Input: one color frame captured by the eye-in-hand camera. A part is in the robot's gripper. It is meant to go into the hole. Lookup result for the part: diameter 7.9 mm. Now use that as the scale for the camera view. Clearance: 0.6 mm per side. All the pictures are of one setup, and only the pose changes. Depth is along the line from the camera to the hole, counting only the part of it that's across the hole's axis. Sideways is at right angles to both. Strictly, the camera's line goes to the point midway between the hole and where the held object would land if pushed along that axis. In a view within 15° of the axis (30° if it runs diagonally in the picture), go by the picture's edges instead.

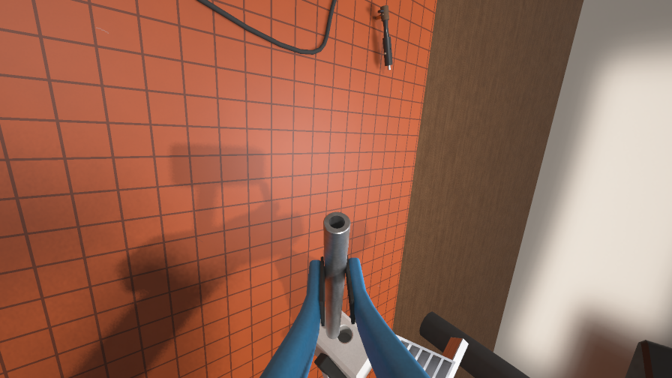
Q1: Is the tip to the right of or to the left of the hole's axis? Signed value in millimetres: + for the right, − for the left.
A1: -7
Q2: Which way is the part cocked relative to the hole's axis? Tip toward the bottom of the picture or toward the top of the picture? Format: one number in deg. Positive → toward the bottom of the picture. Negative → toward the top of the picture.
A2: 0.3
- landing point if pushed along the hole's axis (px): [333, 334]

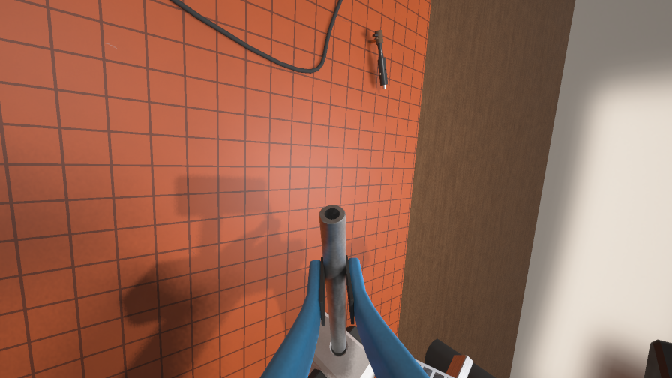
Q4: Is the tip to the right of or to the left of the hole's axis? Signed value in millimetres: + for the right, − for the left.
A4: 0
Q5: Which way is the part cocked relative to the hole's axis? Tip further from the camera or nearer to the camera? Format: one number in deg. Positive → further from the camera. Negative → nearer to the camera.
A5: 0.0
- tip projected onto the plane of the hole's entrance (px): [338, 346]

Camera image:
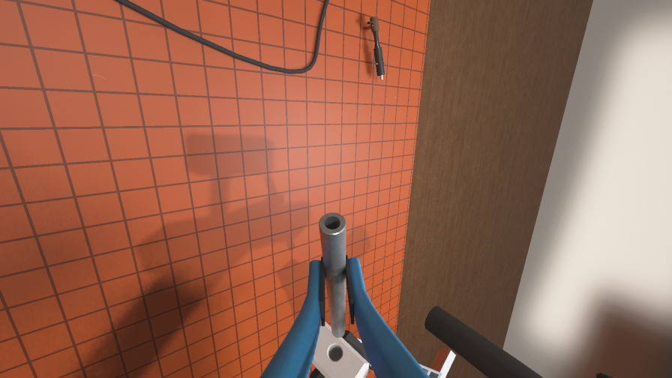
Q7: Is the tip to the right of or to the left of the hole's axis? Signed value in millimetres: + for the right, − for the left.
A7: 4
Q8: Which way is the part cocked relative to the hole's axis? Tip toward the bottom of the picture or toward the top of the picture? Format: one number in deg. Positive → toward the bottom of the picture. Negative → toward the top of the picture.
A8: 2.3
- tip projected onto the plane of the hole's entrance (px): [341, 341]

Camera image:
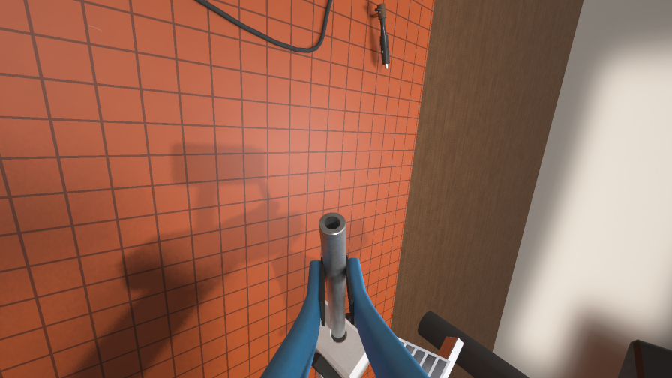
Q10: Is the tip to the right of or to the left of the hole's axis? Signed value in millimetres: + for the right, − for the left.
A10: 0
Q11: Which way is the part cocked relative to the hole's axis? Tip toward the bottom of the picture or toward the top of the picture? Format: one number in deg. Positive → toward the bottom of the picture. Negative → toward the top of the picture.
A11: 0.0
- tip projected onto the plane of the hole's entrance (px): [338, 333]

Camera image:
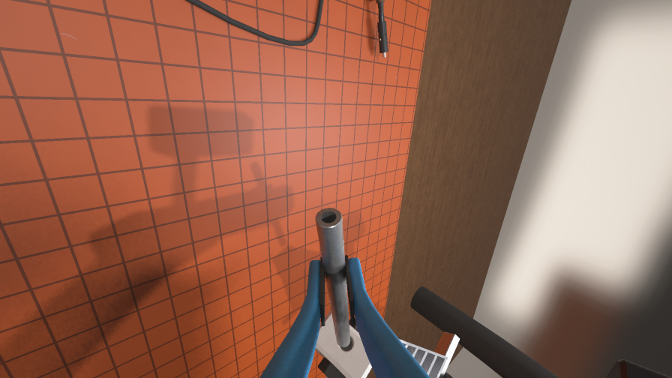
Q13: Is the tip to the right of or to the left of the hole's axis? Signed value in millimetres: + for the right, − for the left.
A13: -2
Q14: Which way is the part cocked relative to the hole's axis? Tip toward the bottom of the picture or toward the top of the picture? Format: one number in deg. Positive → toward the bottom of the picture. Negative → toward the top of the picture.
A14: 10.1
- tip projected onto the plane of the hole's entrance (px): [343, 344]

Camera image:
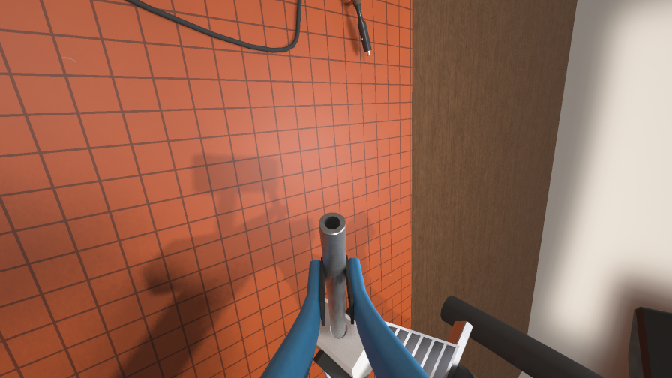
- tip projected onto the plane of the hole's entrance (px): [339, 331]

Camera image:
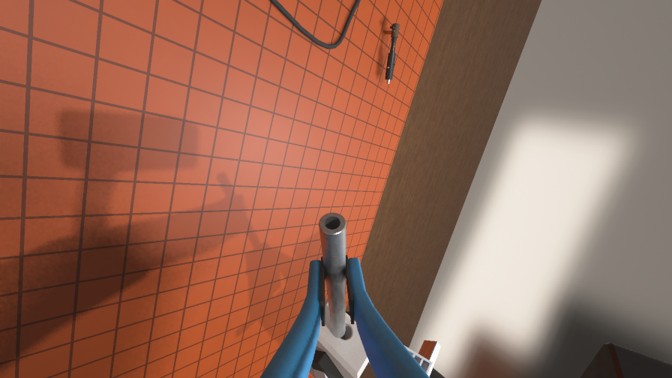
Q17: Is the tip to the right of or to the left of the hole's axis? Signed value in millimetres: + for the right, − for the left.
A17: -4
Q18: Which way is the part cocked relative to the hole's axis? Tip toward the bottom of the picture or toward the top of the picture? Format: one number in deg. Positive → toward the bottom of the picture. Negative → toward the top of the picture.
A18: -1.7
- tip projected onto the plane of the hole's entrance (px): [337, 331]

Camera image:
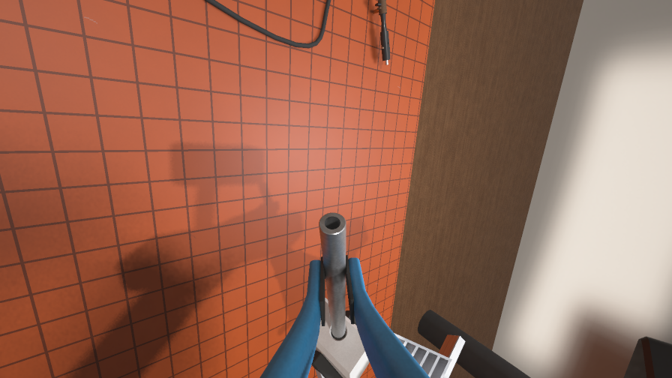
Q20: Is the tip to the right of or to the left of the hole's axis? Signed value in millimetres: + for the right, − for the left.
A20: 0
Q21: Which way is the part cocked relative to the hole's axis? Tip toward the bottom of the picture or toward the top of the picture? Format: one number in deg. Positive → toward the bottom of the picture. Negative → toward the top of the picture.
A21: 0.1
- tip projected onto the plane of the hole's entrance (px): [338, 331]
